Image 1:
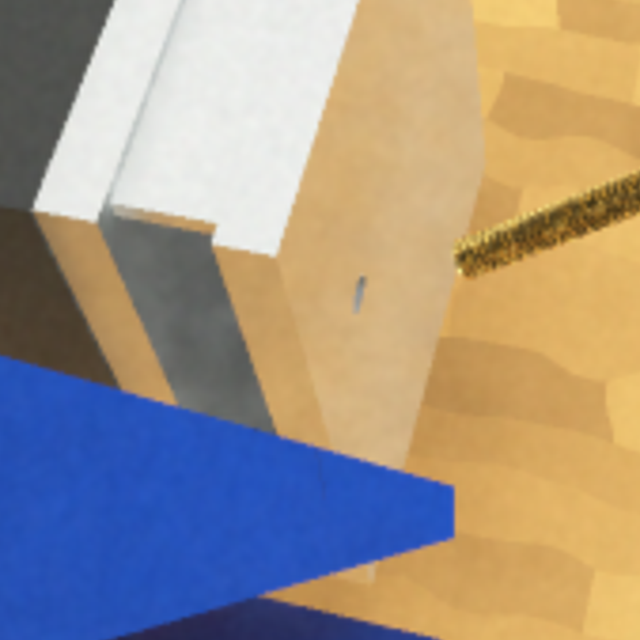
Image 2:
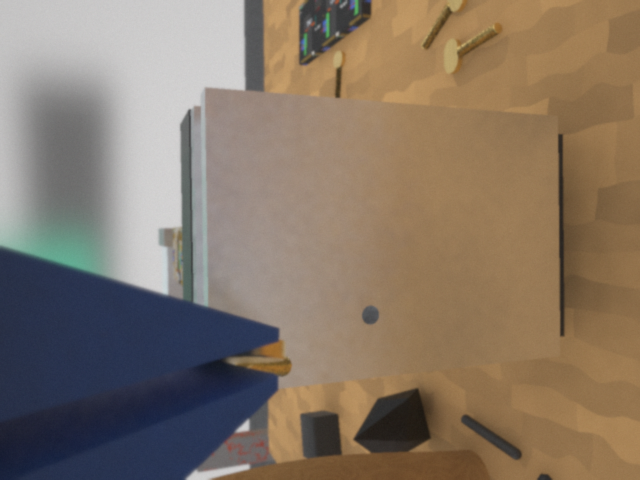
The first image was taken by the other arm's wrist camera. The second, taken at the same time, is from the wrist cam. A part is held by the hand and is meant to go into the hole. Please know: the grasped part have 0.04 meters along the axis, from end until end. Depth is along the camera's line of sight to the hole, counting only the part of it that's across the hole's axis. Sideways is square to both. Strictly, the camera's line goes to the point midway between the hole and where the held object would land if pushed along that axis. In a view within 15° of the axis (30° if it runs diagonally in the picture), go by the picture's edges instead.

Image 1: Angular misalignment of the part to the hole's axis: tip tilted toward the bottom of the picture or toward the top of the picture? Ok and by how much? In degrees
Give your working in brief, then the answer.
Tip at (462, 260)
20 mm back along its center line: (615, 201)
If it were straight, that would be at (633, 292)
The difference has a component of 84.3 px toward the top of the picture
At about 8.89 px/mm, that's 84.3 / 8.89 = 9.5 mm
Its tail end leans asin(9.5 / 20) = 28° that way, so its tip points toward the bottom of the picture
Answer: down, 28°
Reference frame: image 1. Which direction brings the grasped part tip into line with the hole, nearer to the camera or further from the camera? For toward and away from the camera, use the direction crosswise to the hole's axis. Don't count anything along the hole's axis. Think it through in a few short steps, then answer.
Image 1: tip at (462, 260), hole at (359, 294)
Image 2: tip at (281, 365), hole at (370, 315)
Let g be the gap along the axis, d the offset away from image 1's camera, and s the offset downward in image 1
s ≈ -6.5 mm
In image 1 it looks 10.8 mm out along the axis: 0.98 g + 0.2 d = 10.8
In image 2 it looks 16.9 mm across the axis (down is positive): -0.69 d + 0.72 s = 16.9
Solving: g = 17.4 mm, d = -31.3 mm
Answer: further
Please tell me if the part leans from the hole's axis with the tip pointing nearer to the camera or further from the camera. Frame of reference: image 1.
further
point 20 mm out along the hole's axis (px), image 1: (508, 323)
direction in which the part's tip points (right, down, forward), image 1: [-0.87, 0.35, 0.34]
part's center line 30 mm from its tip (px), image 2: (243, 353)
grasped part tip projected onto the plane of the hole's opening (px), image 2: (262, 351)
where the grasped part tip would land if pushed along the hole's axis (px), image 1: (316, 232)
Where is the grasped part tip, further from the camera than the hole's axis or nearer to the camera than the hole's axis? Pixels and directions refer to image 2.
nearer
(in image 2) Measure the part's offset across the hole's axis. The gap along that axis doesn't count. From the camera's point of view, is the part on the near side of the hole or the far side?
The near side.
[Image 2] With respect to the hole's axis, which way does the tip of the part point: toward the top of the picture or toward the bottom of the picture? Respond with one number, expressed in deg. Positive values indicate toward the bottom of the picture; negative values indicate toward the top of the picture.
3
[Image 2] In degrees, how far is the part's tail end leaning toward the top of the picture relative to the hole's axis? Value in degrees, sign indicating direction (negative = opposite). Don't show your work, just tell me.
3
